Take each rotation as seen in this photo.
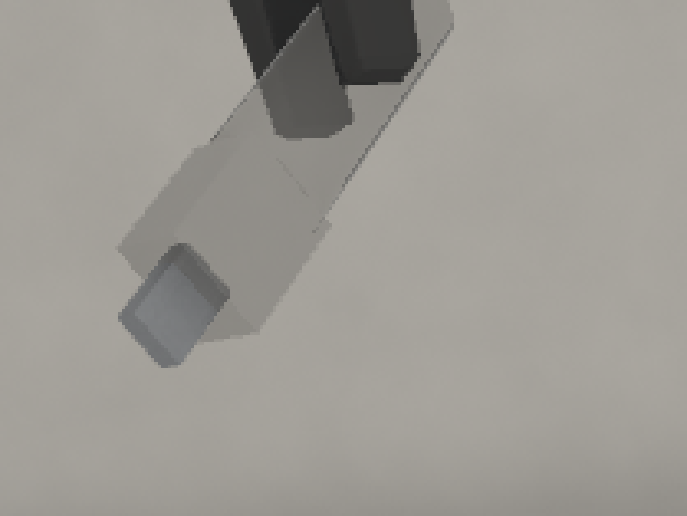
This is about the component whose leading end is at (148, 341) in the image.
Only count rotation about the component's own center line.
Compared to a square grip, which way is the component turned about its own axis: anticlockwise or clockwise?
clockwise

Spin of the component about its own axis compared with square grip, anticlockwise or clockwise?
clockwise
